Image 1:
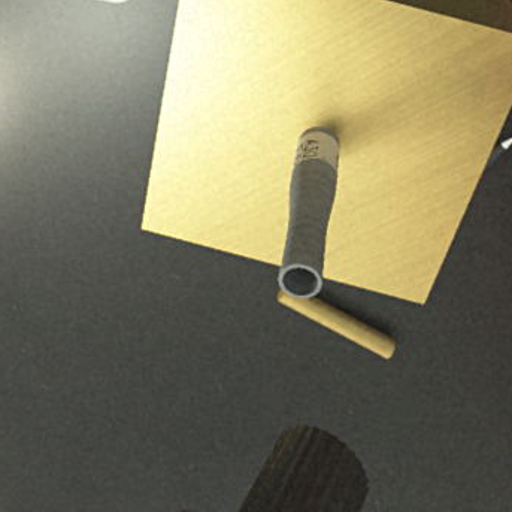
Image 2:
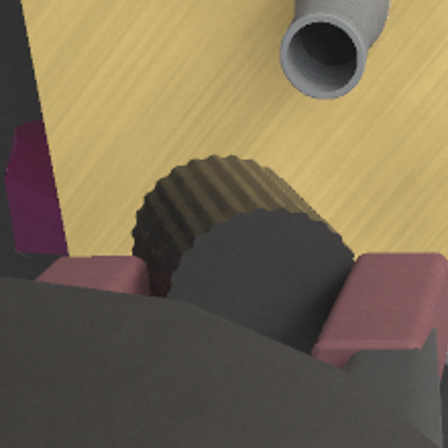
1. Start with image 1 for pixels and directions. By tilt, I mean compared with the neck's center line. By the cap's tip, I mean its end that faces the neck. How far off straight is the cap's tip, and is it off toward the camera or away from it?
3.3°, away from the camera
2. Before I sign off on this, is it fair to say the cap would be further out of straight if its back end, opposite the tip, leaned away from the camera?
No
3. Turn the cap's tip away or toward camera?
toward
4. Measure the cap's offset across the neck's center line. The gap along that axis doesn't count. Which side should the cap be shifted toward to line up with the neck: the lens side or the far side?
the far side
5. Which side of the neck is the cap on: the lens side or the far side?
the lens side
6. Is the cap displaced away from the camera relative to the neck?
No
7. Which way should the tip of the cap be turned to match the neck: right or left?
Left
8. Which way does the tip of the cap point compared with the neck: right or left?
Right
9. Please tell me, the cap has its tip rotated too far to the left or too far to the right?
Too far to the right.
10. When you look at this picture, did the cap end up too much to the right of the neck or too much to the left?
right
